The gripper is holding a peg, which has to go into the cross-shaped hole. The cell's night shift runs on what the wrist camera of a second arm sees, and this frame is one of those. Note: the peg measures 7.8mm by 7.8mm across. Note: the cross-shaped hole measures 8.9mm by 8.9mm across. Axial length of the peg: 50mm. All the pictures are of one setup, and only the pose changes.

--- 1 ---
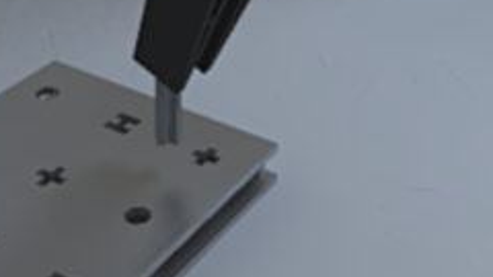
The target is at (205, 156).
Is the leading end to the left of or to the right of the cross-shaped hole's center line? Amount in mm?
Left, 10.7 mm
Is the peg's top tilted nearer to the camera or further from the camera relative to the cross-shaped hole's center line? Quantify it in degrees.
Further, 4.9°
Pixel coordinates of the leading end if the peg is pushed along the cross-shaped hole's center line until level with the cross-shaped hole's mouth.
(170, 170)

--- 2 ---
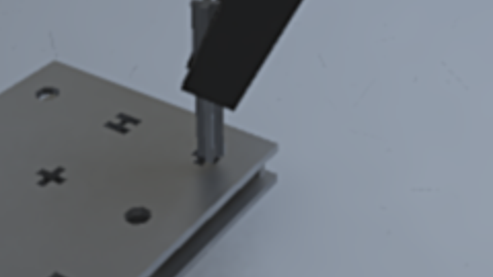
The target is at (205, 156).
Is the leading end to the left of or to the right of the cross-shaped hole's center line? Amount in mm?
Right, 1.7 mm
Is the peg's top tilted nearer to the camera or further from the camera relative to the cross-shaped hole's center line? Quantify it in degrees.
0.0°
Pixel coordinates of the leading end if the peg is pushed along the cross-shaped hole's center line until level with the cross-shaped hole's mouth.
(211, 163)

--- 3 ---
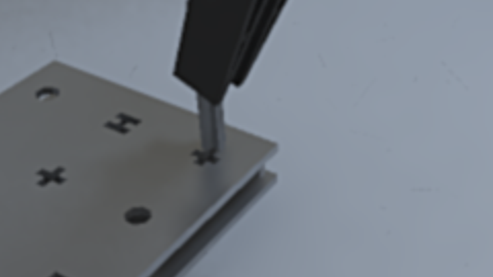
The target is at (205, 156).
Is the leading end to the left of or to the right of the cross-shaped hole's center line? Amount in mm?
Right, 2.7 mm
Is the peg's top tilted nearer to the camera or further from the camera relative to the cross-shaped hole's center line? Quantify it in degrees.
Further, 0.4°
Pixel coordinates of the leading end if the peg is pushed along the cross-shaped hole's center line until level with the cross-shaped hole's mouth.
(214, 145)
